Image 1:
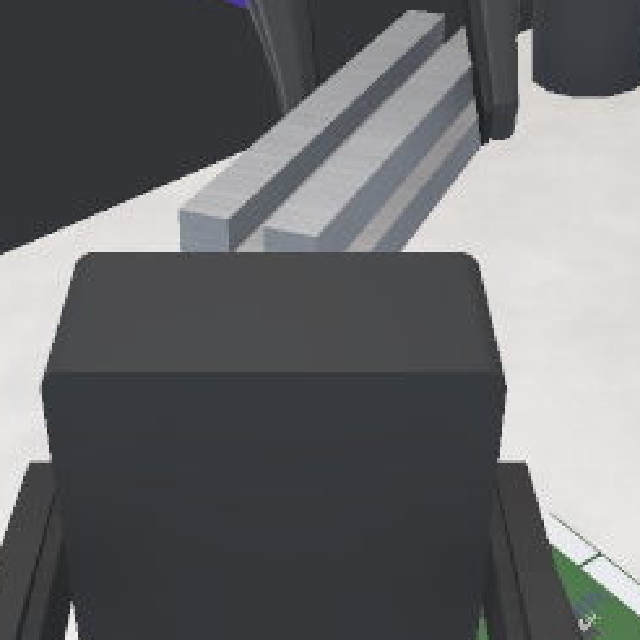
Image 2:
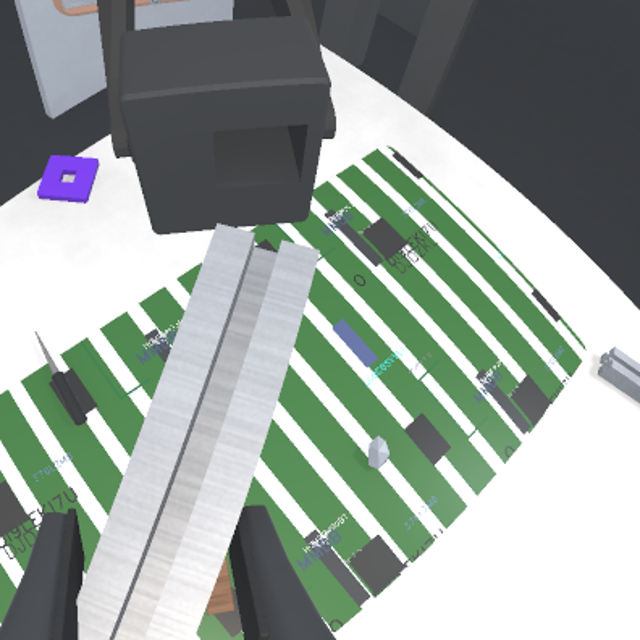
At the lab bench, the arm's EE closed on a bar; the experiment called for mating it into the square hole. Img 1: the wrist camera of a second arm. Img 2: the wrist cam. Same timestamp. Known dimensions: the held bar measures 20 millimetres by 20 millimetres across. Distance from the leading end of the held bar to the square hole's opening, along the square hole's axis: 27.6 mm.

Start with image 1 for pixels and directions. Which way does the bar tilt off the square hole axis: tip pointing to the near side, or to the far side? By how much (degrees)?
0°
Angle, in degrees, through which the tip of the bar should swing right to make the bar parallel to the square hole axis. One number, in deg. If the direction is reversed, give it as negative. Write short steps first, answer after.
Tip at [246, 289]
50 mm back along its center line: [372, 154]
If it were straight, that would be at [257, 131]
The difference has a component of 116.1 px right
At about 5.94 px/mm, that's 116.1 / 5.94 = 19.5 mm
Its rear end leans asin(19.5 / 50) = 23° that way, so its tip points left
Final answer: 23
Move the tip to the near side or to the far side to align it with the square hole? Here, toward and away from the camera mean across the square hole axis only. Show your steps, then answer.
Image 1: tip at [246, 289], square hole at [218, 420]
Image 2: tip at [266, 260], square hole at [259, 158]
Let g be the gap along the axis, d the offset away from image 1's camera, and s the offset to the right in image 1
s ≈ 2.3 mm
In image 1 it looks 18.2 mm out along the axis: 0.62 g - 0.79 d + 0.01 s = 18.2
In image 2 it looks 20.5 mm out along the axis: 0.78 g + 0.63 d - 0.03 s = 20.5
Solving: g = 27.5 mm, d = -1.4 mm
Final answer: Far side
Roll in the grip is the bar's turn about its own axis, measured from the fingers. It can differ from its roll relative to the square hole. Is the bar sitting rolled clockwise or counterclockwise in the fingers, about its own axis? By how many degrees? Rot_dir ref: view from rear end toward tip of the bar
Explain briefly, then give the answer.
Across its tip, its midline runs from [181, 274] to [314, 304]
Square in the fingers, that would run from [182, 285] to [314, 293]
So it's rolled about 10° counterclockwise
Final answer: 10° counterclockwise
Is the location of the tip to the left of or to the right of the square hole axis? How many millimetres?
2.3 mm right
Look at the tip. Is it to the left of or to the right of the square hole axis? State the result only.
Right
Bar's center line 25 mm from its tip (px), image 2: [229, 375]
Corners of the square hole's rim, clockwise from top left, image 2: [212, 131], [308, 124], [300, 181], [216, 188]
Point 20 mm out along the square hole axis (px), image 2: [272, 230]
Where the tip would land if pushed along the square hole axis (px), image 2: [249, 155]
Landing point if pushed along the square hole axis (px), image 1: [238, 413]
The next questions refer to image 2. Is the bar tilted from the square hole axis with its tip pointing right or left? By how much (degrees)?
23° right
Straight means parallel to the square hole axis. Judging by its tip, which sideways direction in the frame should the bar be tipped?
Left
